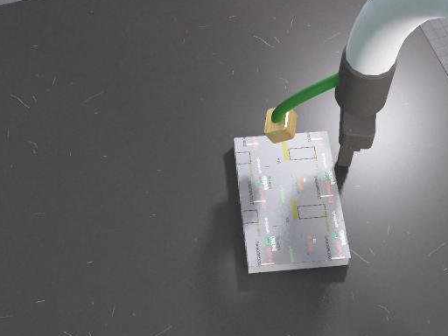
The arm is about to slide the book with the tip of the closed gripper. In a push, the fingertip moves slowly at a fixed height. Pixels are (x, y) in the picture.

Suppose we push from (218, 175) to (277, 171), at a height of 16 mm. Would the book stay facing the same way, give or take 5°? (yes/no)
no
